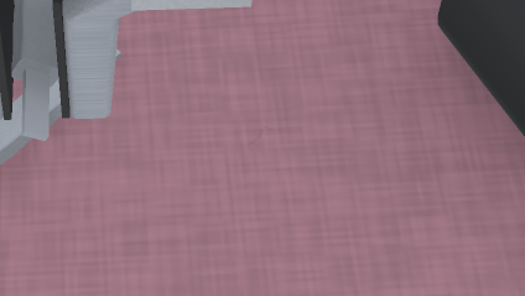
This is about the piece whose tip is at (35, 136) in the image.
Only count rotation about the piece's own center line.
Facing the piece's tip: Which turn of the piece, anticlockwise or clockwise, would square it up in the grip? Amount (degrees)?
Anticlockwise, 27.4°
